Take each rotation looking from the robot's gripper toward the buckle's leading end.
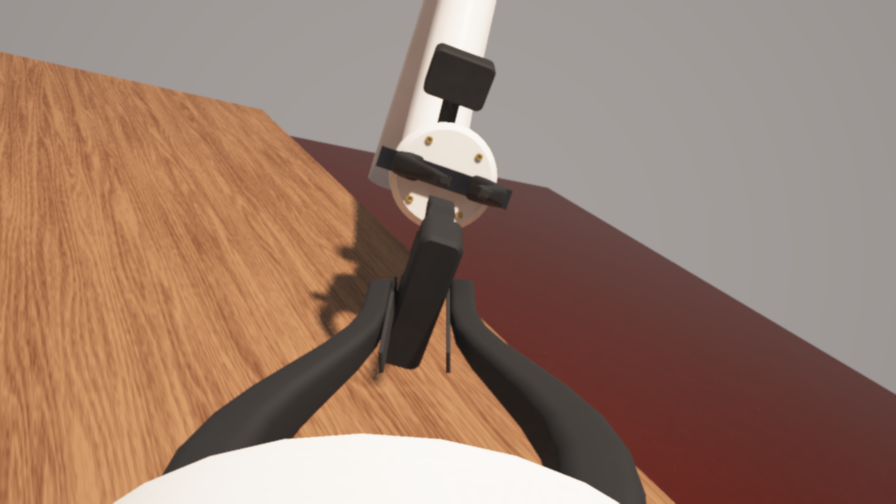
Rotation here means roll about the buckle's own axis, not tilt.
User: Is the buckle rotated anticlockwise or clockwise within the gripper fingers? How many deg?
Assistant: Clockwise, 19°

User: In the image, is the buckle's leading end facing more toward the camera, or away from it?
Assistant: Away

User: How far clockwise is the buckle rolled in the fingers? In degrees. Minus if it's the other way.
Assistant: 19
